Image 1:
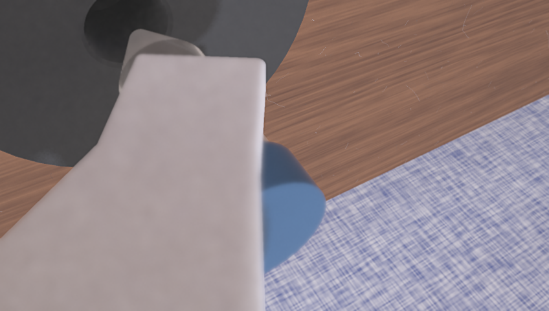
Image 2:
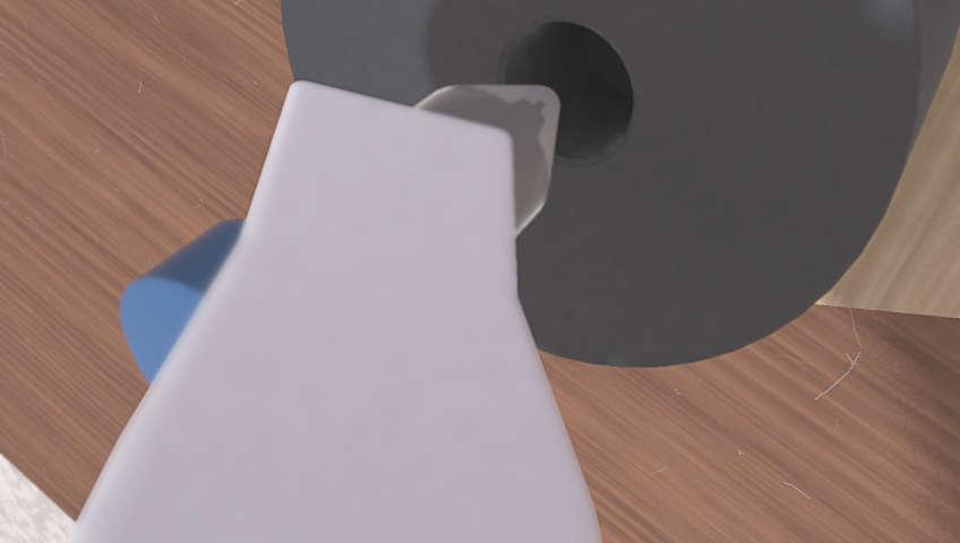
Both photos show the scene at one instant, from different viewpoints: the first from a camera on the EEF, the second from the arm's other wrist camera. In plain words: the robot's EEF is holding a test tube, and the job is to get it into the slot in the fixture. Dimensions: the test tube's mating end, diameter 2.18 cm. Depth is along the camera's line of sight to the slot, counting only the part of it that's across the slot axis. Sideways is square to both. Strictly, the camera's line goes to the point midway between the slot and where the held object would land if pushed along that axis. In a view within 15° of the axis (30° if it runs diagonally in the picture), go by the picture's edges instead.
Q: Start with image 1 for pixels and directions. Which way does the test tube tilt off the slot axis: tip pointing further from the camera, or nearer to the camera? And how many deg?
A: Further, 3°

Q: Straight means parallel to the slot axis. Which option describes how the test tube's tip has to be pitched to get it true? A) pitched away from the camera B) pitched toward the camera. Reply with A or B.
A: B

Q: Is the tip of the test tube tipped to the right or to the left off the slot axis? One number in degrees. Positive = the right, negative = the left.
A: 1

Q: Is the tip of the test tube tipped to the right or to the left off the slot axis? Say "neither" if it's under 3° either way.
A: neither

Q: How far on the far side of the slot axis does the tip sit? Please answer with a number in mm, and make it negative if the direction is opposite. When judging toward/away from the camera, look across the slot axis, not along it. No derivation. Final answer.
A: 1
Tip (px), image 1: (139, 38)
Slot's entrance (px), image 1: (129, 28)
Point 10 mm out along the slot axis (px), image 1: (142, 49)
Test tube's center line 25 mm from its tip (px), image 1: (173, 93)
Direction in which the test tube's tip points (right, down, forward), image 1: [-0.48, -0.65, 0.59]
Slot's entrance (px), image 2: (563, 95)
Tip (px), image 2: (543, 102)
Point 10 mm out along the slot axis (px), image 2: (532, 118)
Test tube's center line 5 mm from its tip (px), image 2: (528, 116)
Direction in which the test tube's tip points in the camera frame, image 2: [0.51, -0.55, 0.66]
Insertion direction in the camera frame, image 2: [0.53, -0.50, 0.69]
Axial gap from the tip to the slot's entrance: 5 mm
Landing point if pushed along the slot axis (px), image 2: (559, 91)
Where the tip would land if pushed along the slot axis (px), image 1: (132, 28)
